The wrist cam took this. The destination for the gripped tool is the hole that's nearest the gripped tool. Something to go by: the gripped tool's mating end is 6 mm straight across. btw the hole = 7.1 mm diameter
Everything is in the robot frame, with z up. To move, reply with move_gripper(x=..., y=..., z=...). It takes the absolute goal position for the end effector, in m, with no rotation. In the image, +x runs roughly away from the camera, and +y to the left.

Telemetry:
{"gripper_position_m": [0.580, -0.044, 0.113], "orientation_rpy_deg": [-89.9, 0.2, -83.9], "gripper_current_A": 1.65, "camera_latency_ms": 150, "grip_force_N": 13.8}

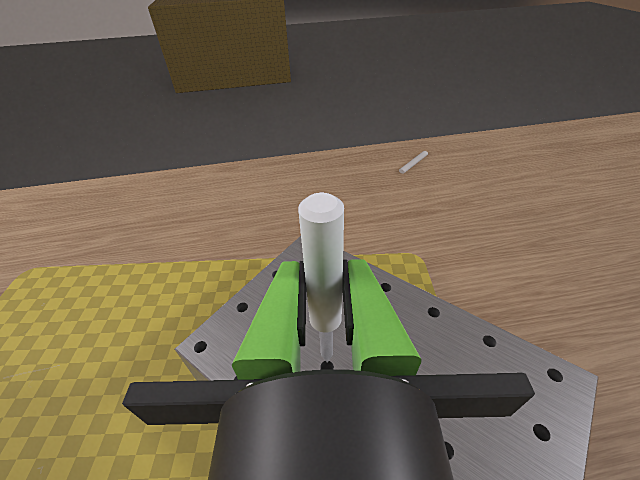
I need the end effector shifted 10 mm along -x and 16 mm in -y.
move_gripper(x=0.570, y=-0.060, z=0.113)

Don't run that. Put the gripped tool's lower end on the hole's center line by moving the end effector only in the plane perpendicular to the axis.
move_gripper(x=0.580, y=-0.044, z=0.113)

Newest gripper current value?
1.65 A
